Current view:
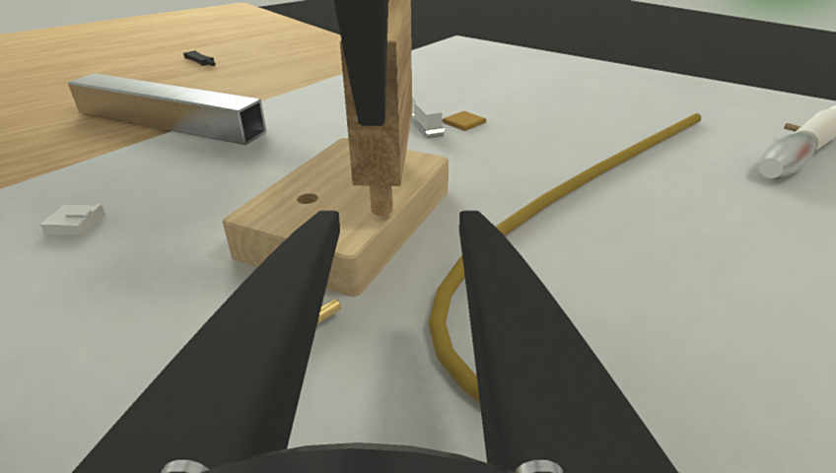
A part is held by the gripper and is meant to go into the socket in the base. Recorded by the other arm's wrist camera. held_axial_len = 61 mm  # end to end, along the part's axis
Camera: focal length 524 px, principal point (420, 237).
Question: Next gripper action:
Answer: Twist the part 22.4° clockwise, as seen from its back end. Move the part 1.93 cm left and 1.34 cm away from the camera. Then slide it straight in.

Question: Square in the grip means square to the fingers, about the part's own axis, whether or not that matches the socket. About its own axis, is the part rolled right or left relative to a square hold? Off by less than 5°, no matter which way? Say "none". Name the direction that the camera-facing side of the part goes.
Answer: none
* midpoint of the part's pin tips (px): (388, 181)
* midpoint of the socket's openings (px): (339, 173)
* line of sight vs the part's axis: 62.3°
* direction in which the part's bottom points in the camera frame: [0.01, 0.83, 0.56]
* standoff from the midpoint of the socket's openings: 0.19 cm
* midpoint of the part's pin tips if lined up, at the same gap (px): (339, 169)
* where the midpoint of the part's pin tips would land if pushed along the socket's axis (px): (388, 185)
